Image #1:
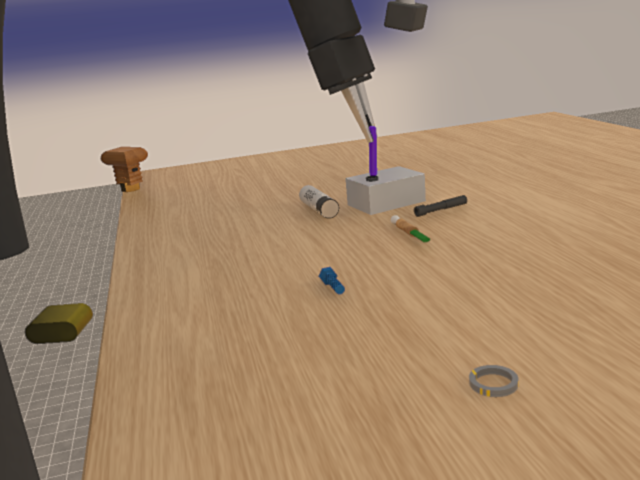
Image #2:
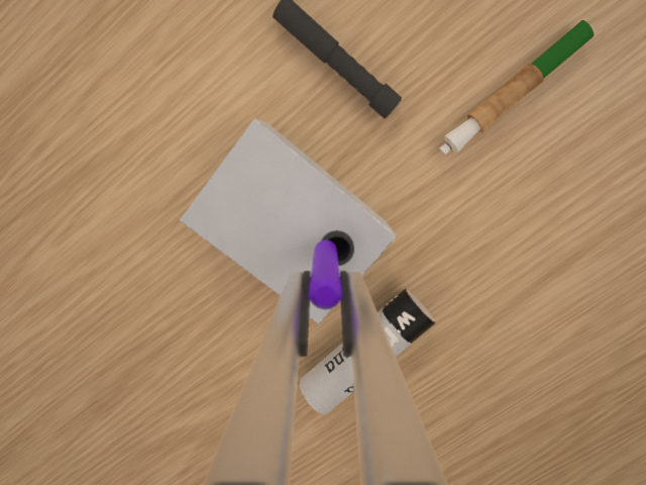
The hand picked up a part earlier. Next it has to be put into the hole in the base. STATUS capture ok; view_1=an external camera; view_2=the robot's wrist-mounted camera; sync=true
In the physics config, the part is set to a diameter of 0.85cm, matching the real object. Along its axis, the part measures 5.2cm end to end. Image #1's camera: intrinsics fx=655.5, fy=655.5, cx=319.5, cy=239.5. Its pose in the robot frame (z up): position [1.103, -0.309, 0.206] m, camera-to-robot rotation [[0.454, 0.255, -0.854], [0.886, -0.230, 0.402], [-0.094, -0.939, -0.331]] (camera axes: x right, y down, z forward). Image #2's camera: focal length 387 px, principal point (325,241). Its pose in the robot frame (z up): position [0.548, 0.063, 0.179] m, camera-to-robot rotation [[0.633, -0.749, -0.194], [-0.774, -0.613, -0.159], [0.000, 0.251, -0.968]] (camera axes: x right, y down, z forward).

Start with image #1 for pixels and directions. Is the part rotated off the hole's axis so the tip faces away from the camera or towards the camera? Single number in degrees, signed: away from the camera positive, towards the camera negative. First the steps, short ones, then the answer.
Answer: If it were straight, the part would be seen about 76° from end-on
It's seen about 75° from end-on
Its back end leans 76 - 75 = 1° towards the camera, so its tip points away from the camera
=> 1
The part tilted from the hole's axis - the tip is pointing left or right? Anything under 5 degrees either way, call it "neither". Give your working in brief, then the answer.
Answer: Tip at (373,175)
50 mm back along its center line: (372,128)
If it were straight, that would be at (370,128)
The difference has a component of 2.4 px right
At about 0.97 px/mm, that's 2.4 / 0.97 = 2.5 mm
Its back end leans asin(2.5 / 50) = 3° that way, so its tip points left
=> neither
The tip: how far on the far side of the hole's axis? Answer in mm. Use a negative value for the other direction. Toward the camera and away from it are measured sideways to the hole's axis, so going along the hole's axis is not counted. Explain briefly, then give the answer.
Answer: Image #1: tip at (373,175), hole at (372,176)
Image #2: tip at (325,250), hole at (337,249)
Let g be the gap along the axis, d the offset away from image #1's camera, and s the offset to the right in image #1
s ≈ 1.5 mm
In image #1 it looks 1.3 mm out along the axis: 0.97 g + 0.25 d = 1.3
In image #2 it looks -4.5 mm across the axis (right is positive): -0.97 d - 0.24 s = -4.5
Solving: g = 0.2 mm, d = 4.3 mm
=> 4.3
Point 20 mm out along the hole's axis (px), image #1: (370,158)
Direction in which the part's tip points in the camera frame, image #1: [0.05, 0.94, 0.35]
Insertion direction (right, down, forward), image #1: [0.09, 0.94, 0.33]
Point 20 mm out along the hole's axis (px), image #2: (338,265)
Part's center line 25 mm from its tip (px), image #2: (325,267)
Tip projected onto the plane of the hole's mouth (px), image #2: (325,249)
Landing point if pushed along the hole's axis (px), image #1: (373,175)
